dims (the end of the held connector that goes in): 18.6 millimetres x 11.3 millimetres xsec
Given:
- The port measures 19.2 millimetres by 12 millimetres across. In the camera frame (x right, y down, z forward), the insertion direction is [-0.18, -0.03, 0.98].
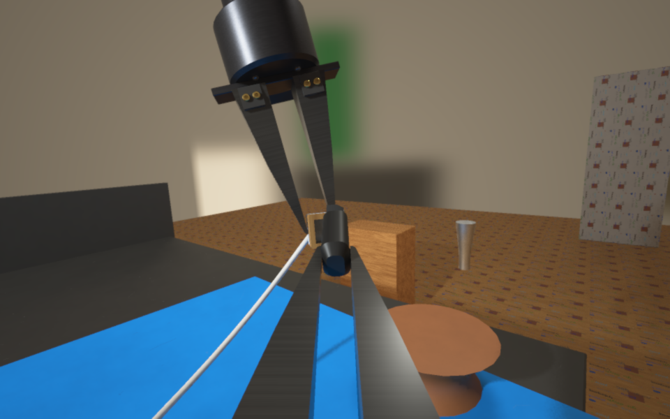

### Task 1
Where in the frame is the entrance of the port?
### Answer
(322, 231)
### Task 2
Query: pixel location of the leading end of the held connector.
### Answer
(336, 216)
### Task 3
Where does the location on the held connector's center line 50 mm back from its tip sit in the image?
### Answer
(335, 262)
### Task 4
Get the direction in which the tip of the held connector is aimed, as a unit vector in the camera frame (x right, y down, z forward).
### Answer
[0.00, -0.48, 0.88]
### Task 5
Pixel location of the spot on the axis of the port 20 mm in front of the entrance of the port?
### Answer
(326, 233)
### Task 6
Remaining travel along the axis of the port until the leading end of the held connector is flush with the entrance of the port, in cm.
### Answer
Can't tell exactly when looking along the axis: roughly 2.9 to 5.6 cm. A look from the side would settle it.
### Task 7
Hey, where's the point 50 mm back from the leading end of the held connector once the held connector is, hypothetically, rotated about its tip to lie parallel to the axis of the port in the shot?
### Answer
(353, 221)
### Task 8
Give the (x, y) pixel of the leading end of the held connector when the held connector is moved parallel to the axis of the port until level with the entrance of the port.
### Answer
(327, 213)
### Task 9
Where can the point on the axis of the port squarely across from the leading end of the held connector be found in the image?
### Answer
(330, 236)
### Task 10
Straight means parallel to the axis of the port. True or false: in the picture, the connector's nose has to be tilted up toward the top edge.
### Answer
False
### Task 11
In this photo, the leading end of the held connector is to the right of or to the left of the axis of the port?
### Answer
Right
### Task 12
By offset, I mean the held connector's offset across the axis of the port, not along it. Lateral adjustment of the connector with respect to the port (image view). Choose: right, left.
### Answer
Left
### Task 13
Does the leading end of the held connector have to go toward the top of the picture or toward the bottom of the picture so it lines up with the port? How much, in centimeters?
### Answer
Down, 1.4 cm
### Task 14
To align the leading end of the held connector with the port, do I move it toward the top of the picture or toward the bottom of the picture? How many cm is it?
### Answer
Down, 1.4 cm
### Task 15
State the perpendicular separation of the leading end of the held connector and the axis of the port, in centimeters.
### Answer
1.4 cm
